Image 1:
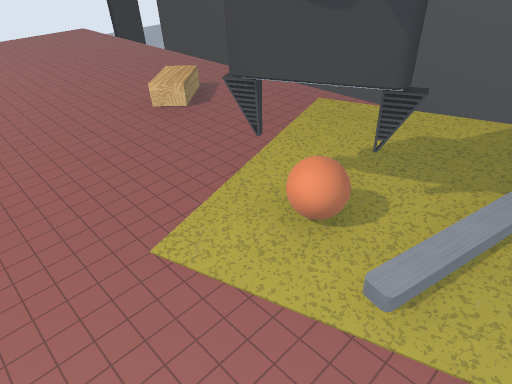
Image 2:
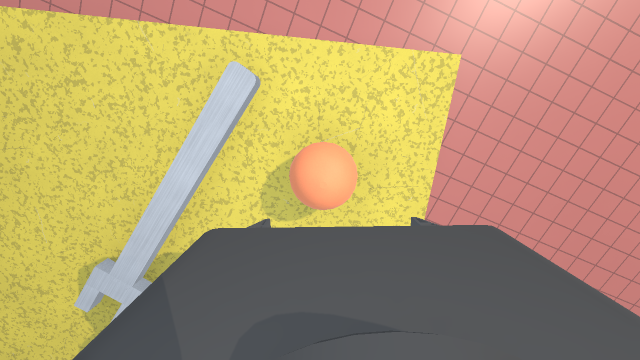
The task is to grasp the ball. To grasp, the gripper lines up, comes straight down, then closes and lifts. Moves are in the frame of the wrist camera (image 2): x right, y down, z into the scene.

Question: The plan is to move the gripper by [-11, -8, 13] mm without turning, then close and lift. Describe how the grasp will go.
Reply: It slips out as the fingers close.

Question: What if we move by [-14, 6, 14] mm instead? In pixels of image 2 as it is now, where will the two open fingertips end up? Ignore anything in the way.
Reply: [254, 227] and [383, 226]

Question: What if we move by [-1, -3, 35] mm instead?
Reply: [278, 211] and [392, 209]

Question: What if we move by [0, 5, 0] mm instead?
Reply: [270, 230] and [410, 229]

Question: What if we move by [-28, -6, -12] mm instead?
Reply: [218, 216] and [370, 214]

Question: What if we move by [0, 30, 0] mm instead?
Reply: [270, 269] and [410, 268]

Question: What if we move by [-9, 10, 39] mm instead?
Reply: [269, 226] and [381, 225]
